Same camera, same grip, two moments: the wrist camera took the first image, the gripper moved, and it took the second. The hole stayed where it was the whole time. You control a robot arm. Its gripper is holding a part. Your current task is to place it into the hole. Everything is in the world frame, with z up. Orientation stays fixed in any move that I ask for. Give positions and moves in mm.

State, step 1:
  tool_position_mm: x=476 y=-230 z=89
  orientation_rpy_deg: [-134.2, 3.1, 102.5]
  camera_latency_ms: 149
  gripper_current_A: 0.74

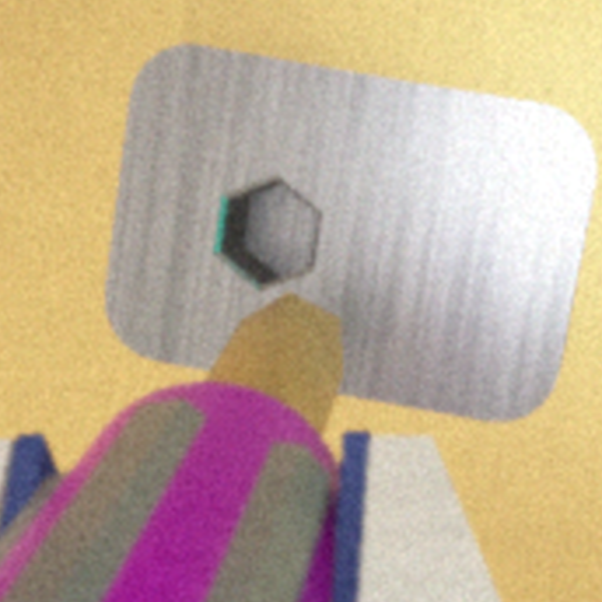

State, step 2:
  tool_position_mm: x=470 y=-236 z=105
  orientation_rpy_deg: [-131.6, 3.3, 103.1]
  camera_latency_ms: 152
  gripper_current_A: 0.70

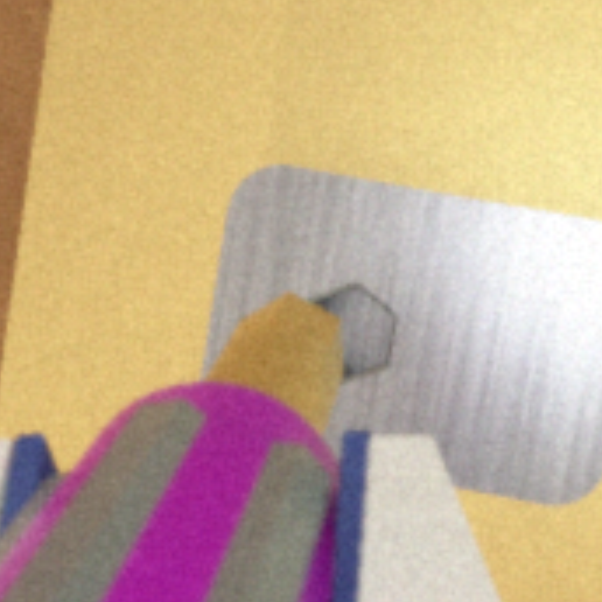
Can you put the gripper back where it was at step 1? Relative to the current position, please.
x=6 y=6 z=-16
